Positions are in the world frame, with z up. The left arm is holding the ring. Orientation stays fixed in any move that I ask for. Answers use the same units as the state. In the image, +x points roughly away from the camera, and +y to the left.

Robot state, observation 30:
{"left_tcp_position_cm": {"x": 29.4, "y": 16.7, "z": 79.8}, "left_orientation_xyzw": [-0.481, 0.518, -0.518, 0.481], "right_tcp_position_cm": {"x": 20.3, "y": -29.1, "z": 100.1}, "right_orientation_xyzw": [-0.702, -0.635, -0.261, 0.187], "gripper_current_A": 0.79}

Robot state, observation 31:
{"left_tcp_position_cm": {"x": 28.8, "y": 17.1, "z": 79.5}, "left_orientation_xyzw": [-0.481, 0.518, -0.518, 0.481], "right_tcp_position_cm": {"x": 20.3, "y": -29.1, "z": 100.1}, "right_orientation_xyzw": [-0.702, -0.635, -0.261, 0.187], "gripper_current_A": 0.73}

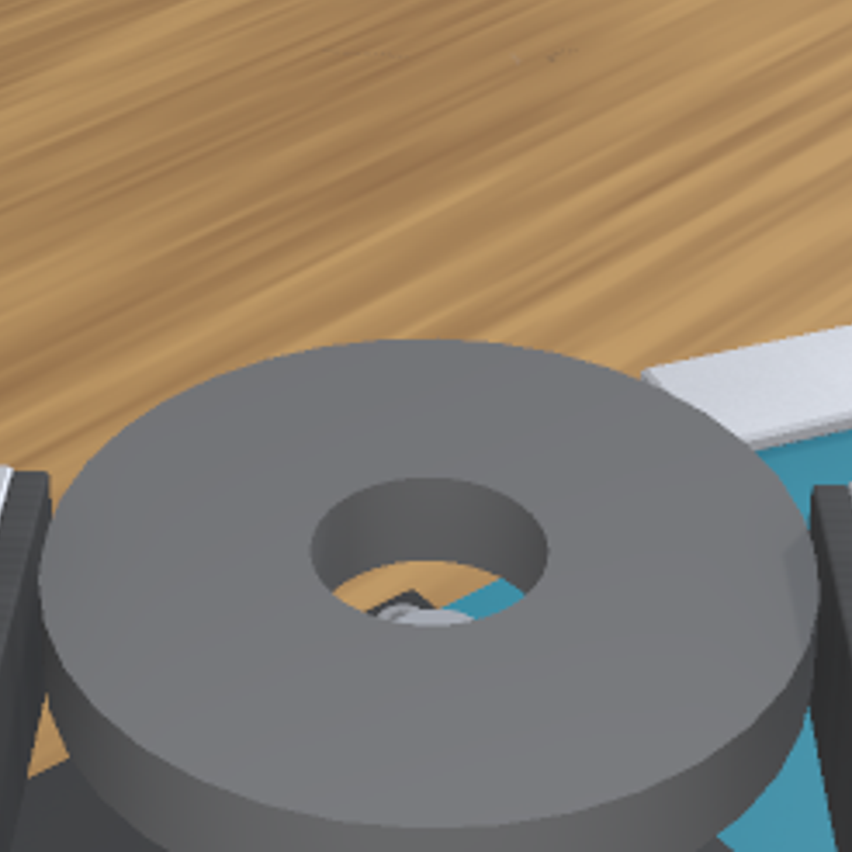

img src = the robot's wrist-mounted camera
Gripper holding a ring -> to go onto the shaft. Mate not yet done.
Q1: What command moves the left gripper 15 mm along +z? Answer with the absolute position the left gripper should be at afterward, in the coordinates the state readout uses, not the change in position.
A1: {"x": 28.8, "y": 17.1, "z": 81.0}
